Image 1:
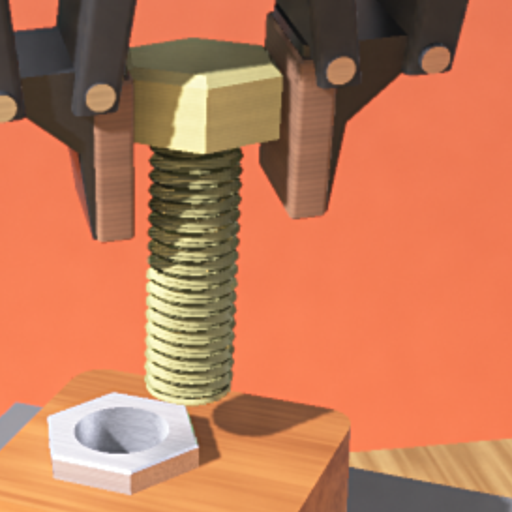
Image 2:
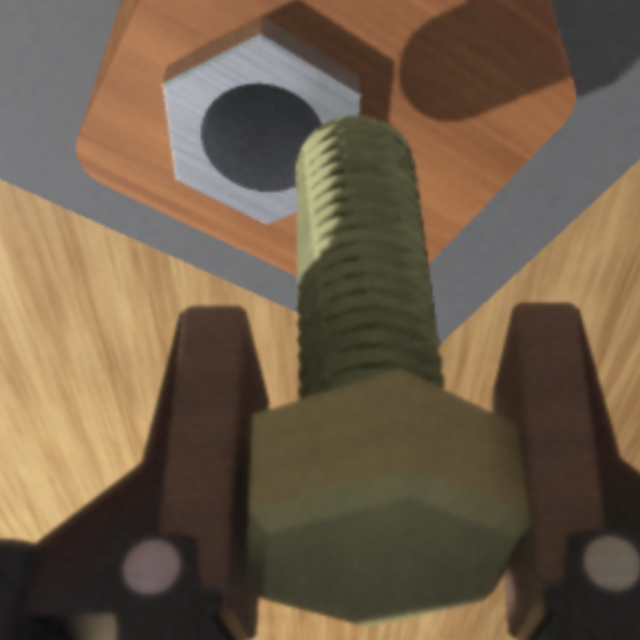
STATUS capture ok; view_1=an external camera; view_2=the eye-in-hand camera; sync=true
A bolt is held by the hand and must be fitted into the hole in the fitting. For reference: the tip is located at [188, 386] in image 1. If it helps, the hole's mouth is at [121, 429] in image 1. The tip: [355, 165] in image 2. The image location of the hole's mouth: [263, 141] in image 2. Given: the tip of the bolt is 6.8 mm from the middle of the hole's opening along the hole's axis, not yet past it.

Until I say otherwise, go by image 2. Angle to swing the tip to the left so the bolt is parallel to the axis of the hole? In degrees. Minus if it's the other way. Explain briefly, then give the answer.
Tip at [355, 165]
50 mm back along its center line: [378, 478]
If it were straight, that would be at [358, 479]
The difference has a component of 19.5 px to the right
At about 10.14 px/mm, that's 19.5 / 10.14 = 1.9 mm
Its back end leans asin(1.9 / 50) = 2° that way, so its tip points to the left
=> -2
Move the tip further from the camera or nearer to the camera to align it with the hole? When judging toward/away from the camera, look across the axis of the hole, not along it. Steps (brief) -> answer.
Image 2: tip at [355, 165], hole at [263, 141]
Image 1: tip at [188, 386], hole at [121, 429]
Let g be the gap along the axis, d the offset away from image 2's camera, and s the offset to the right in image 2
s ≈ 12.5 mm
In image 2 it looks 1.3 mm out along the axis: 0.57 g + 0.82 d - 0.07 s = 1.3
In image 1 it looks 7.3 mm out along the axis: 0.87 g - 0.49 d + 0.03 s = 7.3
Solving: g = 6.8 mm, d = -2.1 mm
=> Further
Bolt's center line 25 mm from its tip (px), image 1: [192, 257]
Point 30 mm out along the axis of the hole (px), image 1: [115, 277]
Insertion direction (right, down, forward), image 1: [0.06, 0.89, 0.45]
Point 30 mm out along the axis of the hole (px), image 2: [249, 294]
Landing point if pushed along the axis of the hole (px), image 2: [355, 134]
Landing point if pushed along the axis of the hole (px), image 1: [189, 419]
